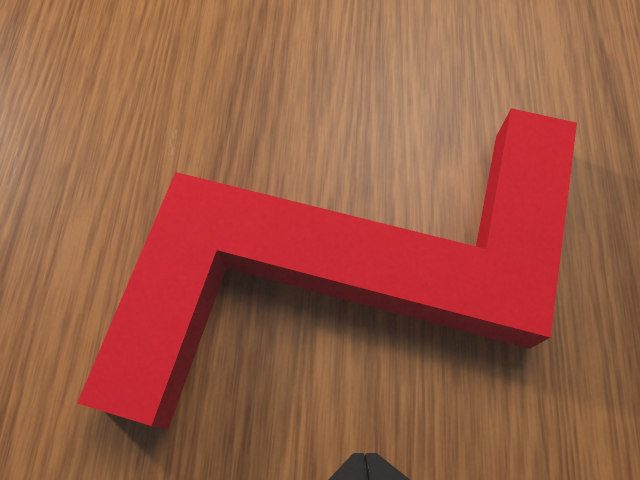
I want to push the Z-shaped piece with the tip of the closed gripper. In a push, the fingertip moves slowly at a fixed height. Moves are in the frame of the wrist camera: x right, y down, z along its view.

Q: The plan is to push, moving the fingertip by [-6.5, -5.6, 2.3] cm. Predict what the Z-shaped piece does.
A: It slides, and turns clockwise by about 15° (seen from above).

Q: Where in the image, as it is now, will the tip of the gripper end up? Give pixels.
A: [141, 244]

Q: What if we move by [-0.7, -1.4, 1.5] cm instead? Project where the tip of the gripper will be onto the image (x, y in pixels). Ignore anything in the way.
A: [336, 393]

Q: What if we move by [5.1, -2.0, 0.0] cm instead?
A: [563, 386]
